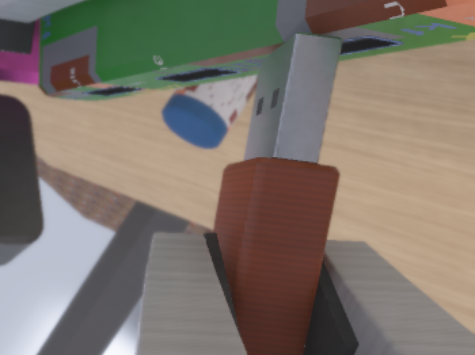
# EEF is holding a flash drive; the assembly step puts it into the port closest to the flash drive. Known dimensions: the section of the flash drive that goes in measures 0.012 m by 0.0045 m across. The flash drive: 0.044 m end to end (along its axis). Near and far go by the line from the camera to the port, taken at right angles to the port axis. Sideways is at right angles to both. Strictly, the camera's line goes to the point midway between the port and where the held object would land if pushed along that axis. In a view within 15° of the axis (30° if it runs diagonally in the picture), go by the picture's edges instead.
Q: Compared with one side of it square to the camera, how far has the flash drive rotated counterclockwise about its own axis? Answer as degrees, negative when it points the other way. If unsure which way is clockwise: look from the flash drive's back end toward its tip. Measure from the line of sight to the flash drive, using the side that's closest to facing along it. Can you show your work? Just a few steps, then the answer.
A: Across its tip, its midline runs from (277, 46) to (320, 52)
Square to the camera, that would run from (276, 48) to (321, 50)
So it's rolled about 17° clockwise
Final answer: -17
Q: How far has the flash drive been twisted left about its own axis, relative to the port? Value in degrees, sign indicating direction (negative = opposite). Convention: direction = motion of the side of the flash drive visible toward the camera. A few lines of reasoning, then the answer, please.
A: Across its tip, its midline runs from (277, 46) to (320, 52)
Matched to the port, that would run from (282, 44) to (314, 54)
So it's rolled about 27° left
Final answer: 27
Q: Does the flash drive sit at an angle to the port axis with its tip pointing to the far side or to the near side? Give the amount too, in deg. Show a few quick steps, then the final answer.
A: If it were straight, the flash drive would be seen about 80° from end-on
It's seen about 76° from end-on
Its back end leans 80 - 76 = 4° to the near side, so its tip points to the far side
Final answer: far side, 4°
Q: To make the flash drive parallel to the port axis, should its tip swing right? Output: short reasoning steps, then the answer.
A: Tip at (298, 49)
30 mm back along its center line: (246, 328)
If it were straight, that would be at (266, 327)
The difference has a component of 18.8 px left
At about 9.21 px/mm, that's 18.8 / 9.21 = 2.0 mm
Its back end leans asin(2.0 / 30) = 4° that way, so its tip points right
Final answer: no
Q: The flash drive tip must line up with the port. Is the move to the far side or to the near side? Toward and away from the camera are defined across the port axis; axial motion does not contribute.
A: far side
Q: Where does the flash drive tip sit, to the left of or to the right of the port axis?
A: left
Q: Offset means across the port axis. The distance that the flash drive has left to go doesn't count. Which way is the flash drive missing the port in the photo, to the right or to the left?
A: It's missing it to the left.
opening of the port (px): (333, 49)
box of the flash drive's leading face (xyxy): [260, 30, 344, 64]
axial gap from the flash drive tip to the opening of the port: 0.6 mm
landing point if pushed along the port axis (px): (299, 43)
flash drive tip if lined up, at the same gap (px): (332, 55)
